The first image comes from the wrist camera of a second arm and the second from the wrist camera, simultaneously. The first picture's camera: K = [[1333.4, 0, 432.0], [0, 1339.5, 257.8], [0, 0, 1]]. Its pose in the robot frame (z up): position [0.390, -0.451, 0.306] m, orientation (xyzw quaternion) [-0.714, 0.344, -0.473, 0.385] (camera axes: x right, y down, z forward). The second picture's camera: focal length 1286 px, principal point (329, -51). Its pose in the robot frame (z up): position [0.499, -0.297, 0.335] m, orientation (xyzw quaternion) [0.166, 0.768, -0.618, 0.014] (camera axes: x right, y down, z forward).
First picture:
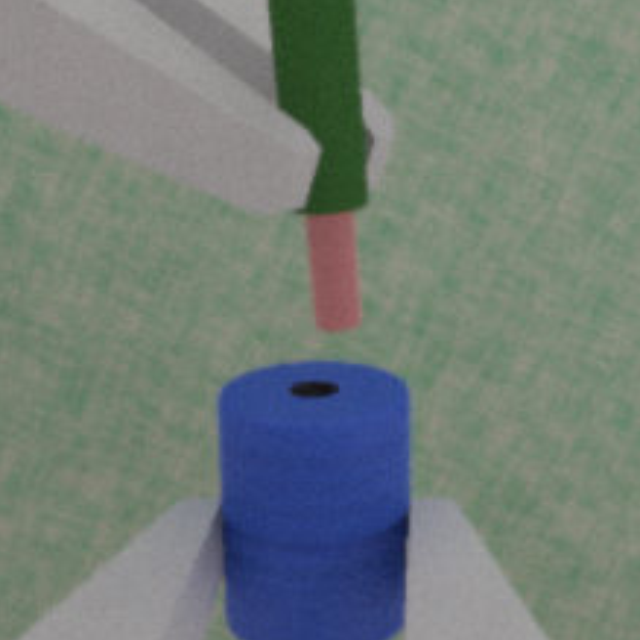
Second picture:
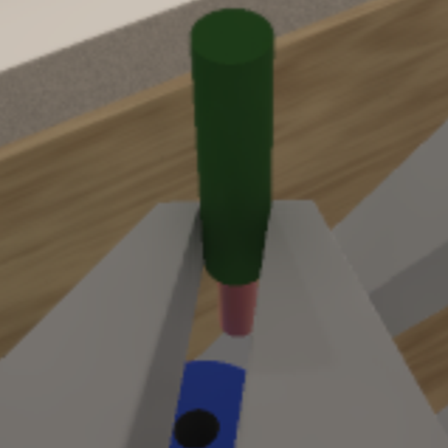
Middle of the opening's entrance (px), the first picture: (314, 389)
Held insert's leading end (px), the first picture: (338, 324)
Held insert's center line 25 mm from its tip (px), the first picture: (313, 27)
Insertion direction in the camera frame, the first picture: [0.00, 0.97, 0.23]
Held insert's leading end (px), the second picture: (238, 321)
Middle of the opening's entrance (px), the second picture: (196, 429)
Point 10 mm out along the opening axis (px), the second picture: (188, 369)
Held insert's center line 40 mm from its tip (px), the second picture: (232, 35)
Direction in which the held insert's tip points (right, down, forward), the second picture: [-0.03, 0.79, 0.61]
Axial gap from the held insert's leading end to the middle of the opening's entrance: 8.5 mm
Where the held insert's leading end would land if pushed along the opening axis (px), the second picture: (243, 371)
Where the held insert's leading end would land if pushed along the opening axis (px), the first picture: (340, 418)
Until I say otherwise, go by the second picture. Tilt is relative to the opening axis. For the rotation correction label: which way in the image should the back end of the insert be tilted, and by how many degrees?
Left, 2°
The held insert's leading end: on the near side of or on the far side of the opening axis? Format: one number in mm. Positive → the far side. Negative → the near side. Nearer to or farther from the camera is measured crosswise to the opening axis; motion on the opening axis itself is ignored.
6.1
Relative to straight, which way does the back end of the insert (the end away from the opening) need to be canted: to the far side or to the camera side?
Far side
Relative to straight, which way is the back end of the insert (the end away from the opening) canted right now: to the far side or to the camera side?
Camera side
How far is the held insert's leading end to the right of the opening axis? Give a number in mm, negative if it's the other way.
5.6
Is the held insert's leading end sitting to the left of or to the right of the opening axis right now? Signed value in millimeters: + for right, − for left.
5.6
